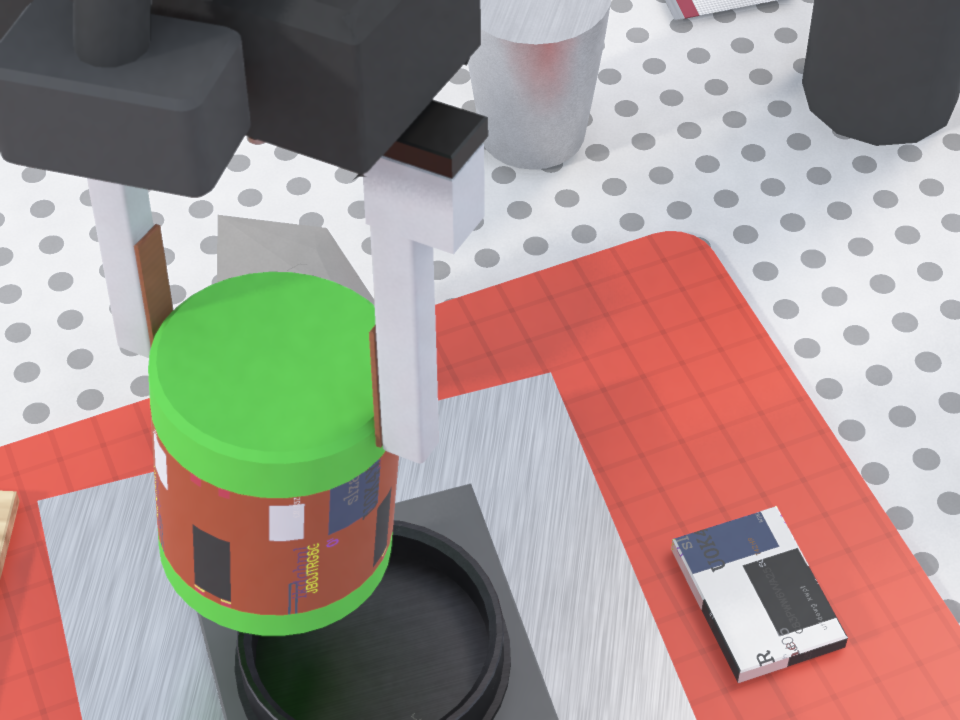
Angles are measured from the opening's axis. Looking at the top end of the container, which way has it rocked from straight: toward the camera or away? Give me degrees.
Away from the camera, 3°
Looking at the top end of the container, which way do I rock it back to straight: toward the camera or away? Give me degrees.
Toward the camera, 3°
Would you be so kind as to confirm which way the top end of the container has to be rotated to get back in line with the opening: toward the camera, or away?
Toward
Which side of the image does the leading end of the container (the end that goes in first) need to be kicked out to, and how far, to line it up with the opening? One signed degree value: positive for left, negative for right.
-6°
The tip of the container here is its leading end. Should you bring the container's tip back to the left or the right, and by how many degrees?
The right, 6°
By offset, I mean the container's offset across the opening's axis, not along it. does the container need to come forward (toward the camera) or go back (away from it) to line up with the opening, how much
forward, 16 mm
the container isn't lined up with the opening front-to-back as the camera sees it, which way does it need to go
forward, toward the camera
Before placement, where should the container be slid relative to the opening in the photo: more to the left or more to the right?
It should be slid more to the right.
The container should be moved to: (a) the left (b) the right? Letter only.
b
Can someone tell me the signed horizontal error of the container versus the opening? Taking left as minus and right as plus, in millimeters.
-23 mm
